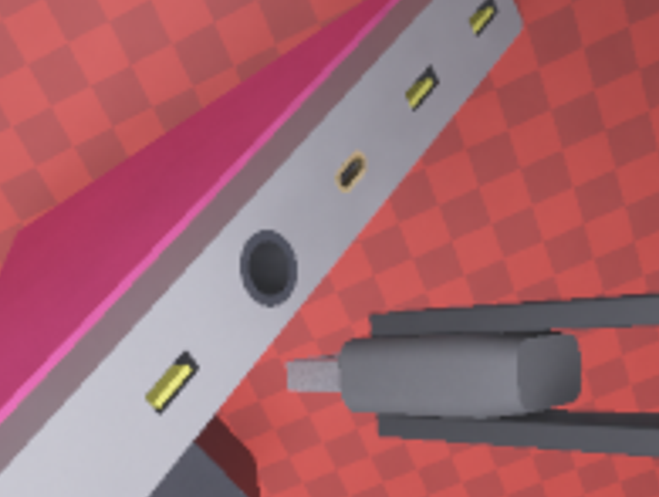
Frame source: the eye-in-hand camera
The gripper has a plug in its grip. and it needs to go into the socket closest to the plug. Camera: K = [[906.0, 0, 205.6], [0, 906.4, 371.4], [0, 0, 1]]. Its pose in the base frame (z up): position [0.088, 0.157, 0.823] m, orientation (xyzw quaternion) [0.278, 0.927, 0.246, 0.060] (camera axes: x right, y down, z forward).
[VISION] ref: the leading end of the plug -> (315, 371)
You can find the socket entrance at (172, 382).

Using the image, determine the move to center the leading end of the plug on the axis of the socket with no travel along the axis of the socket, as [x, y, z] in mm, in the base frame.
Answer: [2.0, -0.1, 2.0]

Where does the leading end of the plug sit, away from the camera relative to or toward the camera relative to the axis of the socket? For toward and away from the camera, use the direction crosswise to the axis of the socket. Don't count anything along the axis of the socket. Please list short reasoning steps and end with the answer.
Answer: Tip at (315, 371), socket at (172, 382)
Gap along the axis ≈ 33.4 mm
Pushed straight in, it lands at (182, 371)
Its miss has a component of 9.7 px away from the camera
Scale that way ≈ 4.58 px/mm
Offset = 9.7 / 4.58 = 2.1 mm
Answer: away

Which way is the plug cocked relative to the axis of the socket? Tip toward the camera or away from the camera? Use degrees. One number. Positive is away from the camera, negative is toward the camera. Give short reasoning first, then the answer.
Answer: Tip at (315, 371)
30 mm back along its center line: (487, 371)
If it were straight, that would be at (489, 371)
The difference has a component of 1.7 px toward the camera
At about 4.91 px/mm, that's 1.7 / 4.91 = 0.3 mm
Its back end leans asin(0.3 / 30) = 1° that way, so its tip points away from the camera
Answer: 1

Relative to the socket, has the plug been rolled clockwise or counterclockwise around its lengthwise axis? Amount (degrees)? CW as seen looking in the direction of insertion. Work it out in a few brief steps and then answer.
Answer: Across its tip, its midline runs from (314, 356) to (316, 386)
Matched to the socket, that would run from (308, 360) to (323, 382)
So it's rolled about 37° clockwise
Answer: 37° clockwise

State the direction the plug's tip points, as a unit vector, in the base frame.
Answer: [0.70, 0.01, -0.71]
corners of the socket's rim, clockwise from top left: (185, 348), (200, 368), (159, 416), (143, 396)
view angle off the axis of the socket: 36°
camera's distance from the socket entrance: 16.0 cm
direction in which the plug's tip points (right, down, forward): [-0.60, 0.00, 0.80]
